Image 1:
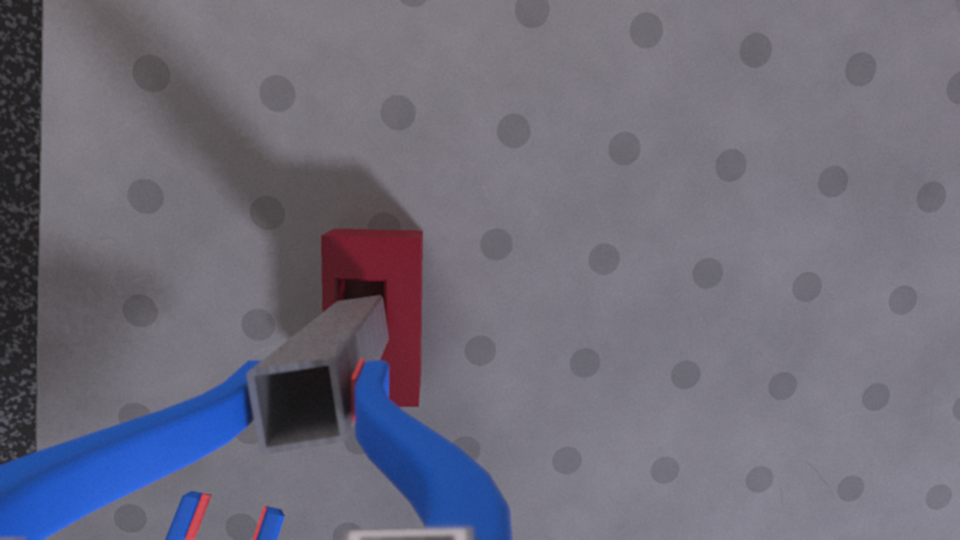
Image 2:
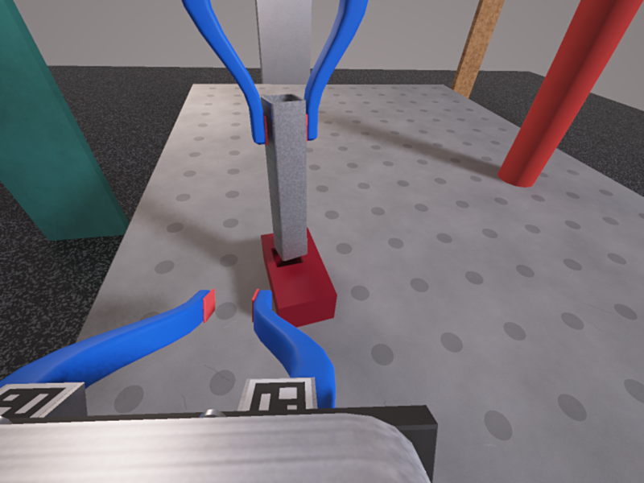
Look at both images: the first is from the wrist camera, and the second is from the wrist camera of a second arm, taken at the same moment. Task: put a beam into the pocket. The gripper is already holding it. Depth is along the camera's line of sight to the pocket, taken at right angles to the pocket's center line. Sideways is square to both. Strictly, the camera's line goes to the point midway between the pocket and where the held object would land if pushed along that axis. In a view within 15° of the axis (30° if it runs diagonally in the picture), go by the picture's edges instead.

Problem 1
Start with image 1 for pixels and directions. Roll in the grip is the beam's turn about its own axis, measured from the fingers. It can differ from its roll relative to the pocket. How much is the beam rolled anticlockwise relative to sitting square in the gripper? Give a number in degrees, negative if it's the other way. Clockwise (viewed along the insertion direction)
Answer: 9
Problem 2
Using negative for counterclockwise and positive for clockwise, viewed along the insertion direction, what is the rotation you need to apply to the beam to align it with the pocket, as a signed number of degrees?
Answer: +9°
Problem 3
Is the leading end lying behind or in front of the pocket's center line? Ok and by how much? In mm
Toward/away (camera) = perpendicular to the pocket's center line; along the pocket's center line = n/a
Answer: 3.6 mm behind
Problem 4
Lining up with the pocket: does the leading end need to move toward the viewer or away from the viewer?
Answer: toward
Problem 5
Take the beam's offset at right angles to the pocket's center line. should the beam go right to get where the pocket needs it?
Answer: no
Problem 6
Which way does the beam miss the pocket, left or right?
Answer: right
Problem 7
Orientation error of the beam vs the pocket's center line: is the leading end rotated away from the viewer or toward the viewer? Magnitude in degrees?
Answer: 5° away
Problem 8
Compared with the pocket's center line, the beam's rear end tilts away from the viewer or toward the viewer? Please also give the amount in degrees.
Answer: 5° toward
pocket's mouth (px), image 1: (360, 303)
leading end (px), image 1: (362, 321)
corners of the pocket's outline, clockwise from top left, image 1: (337, 280), (384, 281), (384, 326), (337, 325)
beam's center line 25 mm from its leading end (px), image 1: (353, 333)
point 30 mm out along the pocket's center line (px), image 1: (349, 322)
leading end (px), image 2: (290, 250)
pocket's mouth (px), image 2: (287, 255)
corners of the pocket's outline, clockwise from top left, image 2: (272, 249), (296, 244), (302, 261), (277, 266)
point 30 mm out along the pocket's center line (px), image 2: (285, 226)
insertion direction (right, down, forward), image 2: [-0.05, 0.73, 0.68]
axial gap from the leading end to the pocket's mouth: 10.3 mm
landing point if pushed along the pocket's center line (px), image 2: (290, 259)
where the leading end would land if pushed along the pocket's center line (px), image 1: (365, 315)
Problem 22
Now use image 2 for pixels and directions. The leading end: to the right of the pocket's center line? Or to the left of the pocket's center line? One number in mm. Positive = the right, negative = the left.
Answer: 2.9
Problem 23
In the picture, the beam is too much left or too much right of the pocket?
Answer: Too much right
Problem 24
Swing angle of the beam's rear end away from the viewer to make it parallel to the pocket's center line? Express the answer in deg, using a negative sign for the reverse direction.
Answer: -5
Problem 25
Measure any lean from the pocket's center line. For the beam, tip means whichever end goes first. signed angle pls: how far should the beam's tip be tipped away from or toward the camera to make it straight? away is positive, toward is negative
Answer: +5°
